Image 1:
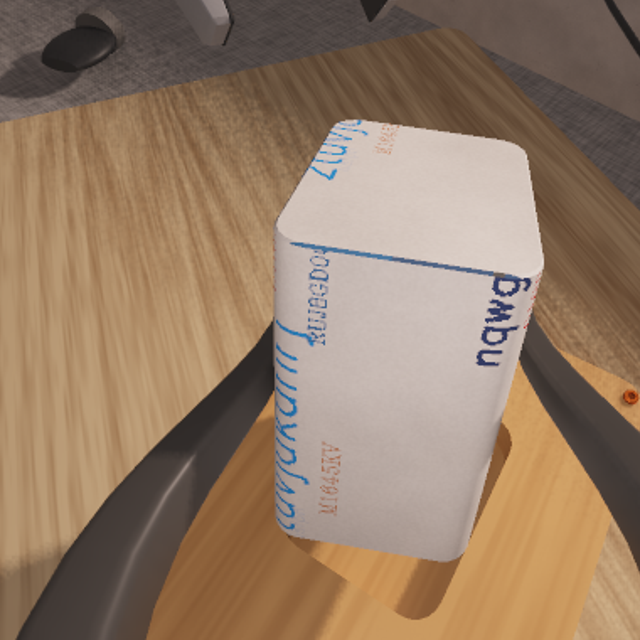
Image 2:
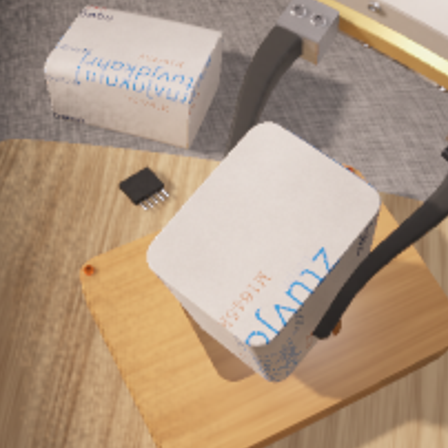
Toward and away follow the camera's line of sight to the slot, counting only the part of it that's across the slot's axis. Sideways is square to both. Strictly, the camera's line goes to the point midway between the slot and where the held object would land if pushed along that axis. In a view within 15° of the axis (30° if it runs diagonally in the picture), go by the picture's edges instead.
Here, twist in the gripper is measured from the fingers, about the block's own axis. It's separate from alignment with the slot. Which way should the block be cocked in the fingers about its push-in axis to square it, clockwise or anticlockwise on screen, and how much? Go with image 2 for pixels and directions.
anticlockwise, 6.4°
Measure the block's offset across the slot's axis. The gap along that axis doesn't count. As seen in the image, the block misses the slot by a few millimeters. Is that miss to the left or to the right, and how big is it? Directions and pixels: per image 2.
To the right, 5.3 mm
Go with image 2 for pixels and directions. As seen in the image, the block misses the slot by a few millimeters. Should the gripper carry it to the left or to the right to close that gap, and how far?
To the left, 5.3 mm
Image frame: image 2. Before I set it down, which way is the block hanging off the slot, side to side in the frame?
Right
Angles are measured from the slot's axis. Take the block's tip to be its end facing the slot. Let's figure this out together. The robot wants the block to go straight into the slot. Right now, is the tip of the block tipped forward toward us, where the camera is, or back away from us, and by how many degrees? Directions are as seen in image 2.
Back away from us, 15.5 degrees.
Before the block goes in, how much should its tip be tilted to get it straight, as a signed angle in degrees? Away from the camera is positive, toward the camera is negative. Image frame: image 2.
-15.5°
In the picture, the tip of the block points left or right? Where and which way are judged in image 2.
right
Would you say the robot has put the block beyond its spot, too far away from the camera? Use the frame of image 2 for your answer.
No
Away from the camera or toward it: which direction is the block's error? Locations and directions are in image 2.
Toward the camera.
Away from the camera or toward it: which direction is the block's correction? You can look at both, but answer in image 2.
Away from the camera.
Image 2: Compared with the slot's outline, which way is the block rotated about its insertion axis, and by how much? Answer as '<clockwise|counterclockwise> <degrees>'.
counterclockwise 22.0
